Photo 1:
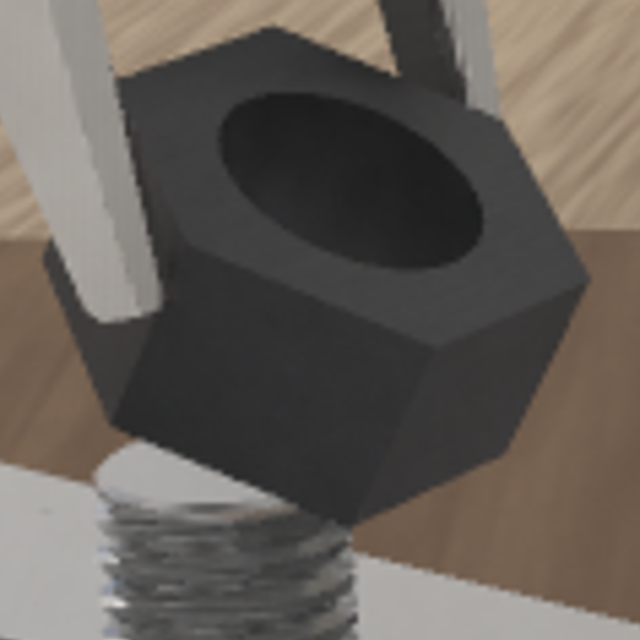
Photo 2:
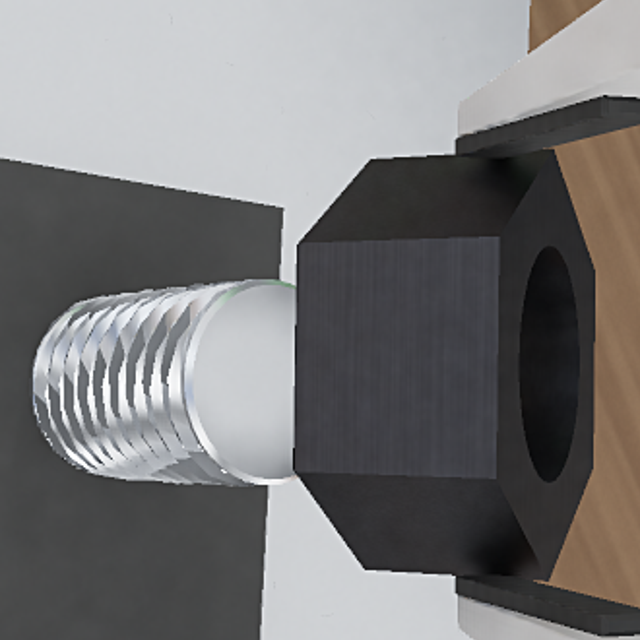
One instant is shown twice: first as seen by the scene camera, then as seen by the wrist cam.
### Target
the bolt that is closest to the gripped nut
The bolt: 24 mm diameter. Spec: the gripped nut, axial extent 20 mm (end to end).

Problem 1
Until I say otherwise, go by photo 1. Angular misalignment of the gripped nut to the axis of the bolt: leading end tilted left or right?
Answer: left

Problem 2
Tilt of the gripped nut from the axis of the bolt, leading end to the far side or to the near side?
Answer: far side

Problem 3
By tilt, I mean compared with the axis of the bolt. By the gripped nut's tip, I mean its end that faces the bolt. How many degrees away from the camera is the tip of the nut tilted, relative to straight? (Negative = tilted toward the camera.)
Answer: 21°

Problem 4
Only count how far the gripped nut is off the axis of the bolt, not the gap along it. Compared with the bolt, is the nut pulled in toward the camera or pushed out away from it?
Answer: Pulled in

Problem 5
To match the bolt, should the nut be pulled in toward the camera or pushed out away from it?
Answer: Pushed out

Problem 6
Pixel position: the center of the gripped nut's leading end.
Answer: [271, 359]

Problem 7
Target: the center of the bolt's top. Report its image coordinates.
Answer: [221, 464]

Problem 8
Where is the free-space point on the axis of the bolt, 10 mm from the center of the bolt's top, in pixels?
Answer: [215, 357]

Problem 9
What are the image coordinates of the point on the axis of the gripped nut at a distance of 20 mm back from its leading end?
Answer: [349, 182]

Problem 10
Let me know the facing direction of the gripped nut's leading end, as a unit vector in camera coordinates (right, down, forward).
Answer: [-0.28, 0.77, 0.57]

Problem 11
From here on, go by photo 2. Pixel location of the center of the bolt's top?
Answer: [274, 381]

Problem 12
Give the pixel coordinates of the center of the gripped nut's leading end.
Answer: [364, 363]

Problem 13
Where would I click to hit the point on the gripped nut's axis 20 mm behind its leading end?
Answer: [547, 364]

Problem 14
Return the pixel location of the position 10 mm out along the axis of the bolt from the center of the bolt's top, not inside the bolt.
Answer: [329, 380]

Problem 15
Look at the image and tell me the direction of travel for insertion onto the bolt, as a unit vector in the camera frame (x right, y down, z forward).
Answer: [-0.56, 0.03, 0.83]

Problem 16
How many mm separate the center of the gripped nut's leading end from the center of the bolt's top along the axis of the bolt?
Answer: 10.0 mm

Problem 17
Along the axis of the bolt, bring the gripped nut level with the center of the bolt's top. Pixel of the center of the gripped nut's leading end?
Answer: [308, 366]

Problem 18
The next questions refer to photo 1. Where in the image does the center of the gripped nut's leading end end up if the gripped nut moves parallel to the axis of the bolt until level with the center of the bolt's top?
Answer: [276, 467]

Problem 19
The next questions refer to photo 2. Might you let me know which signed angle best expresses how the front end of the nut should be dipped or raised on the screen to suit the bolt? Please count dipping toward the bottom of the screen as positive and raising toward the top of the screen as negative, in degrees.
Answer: +2°

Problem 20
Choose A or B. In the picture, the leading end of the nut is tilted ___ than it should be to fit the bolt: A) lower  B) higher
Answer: B

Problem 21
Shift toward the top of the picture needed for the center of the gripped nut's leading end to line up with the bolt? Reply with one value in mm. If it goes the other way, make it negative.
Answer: -1.6

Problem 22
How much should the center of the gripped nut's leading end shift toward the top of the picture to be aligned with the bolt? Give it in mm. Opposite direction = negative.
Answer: -1.6
